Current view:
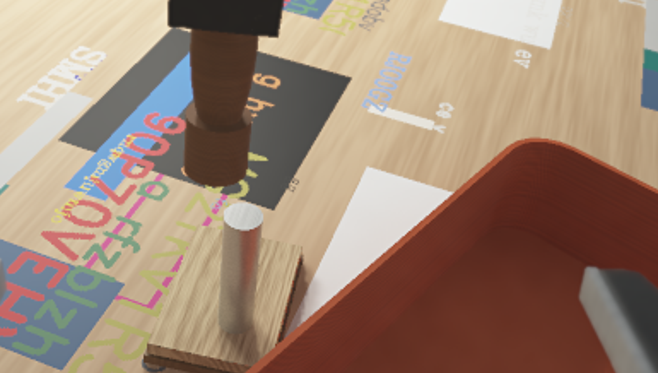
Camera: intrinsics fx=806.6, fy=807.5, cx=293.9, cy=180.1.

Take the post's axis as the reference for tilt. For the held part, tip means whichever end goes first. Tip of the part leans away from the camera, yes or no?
No
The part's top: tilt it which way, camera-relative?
Toward the camera.
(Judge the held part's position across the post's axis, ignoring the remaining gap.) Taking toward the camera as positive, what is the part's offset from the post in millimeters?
20 mm
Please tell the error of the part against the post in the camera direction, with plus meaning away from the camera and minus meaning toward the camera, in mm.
-20 mm
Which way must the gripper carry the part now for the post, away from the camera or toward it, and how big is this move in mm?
Away from the camera, 20 mm.
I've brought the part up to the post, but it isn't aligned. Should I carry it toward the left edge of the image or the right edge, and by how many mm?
The right edge, 9 mm
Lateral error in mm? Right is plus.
-9 mm
